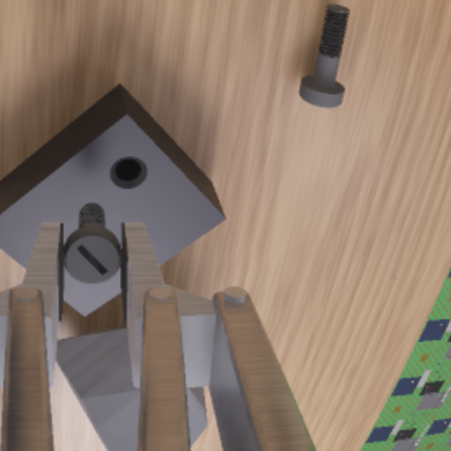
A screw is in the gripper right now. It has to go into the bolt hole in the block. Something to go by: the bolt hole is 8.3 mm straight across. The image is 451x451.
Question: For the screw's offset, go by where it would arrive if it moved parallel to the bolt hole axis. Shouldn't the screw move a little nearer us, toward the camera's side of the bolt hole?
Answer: Yes
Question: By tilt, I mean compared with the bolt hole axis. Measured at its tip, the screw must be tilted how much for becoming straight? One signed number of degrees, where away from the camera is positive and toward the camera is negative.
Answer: -13.4°
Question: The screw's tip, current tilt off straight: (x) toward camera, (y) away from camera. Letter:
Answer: y
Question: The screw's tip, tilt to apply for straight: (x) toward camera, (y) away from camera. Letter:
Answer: x
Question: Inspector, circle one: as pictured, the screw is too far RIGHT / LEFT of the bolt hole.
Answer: Left
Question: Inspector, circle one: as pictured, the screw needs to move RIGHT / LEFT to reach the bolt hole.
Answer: Right
